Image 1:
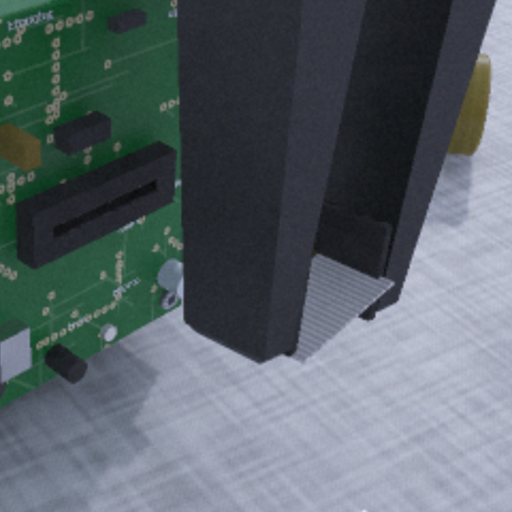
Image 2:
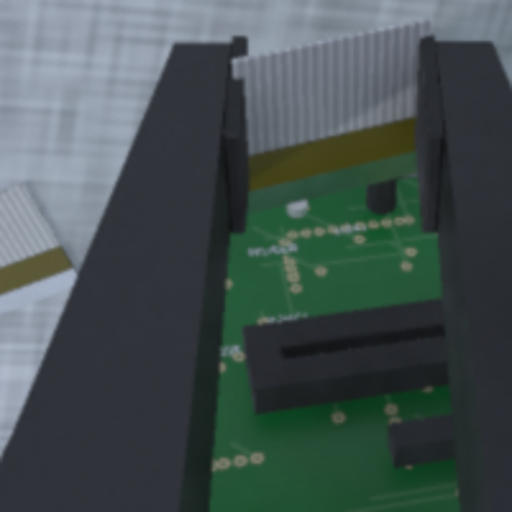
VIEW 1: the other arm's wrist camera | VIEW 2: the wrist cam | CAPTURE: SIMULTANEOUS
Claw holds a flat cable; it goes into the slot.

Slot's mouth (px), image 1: (108, 208)
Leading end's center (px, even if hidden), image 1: (234, 266)
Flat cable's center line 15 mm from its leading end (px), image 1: (301, 298)
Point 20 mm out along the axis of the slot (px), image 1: (184, 253)
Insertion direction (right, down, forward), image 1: [-0.71, -0.41, 0.57]
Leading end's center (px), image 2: (334, 190)
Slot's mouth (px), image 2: (372, 338)
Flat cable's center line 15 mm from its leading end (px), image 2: (334, 103)
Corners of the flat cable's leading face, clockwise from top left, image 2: (242, 210), (420, 166), (423, 171), (244, 215)
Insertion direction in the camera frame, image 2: [-0.01, 0.85, 0.53]
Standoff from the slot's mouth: 27 mm
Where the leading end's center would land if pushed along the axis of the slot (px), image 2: (332, 336)
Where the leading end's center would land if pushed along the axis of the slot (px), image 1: (129, 205)

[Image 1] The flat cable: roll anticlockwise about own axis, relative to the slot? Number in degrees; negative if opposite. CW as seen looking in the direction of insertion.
7.7

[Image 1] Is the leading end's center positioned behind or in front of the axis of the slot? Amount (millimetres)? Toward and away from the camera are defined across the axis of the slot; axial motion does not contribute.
5 mm behind

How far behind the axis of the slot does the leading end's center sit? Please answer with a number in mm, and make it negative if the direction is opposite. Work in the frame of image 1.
5

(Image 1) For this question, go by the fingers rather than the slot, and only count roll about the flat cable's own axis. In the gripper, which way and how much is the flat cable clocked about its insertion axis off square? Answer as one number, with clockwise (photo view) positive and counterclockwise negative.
-18.9°

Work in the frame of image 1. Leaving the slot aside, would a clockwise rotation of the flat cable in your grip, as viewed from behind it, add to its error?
No

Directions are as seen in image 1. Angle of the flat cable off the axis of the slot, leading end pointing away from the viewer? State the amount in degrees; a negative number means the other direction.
1.6

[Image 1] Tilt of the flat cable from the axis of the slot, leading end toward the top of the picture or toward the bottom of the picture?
Down

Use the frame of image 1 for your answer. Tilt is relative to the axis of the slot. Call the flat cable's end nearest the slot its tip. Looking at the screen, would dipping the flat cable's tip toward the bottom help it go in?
No
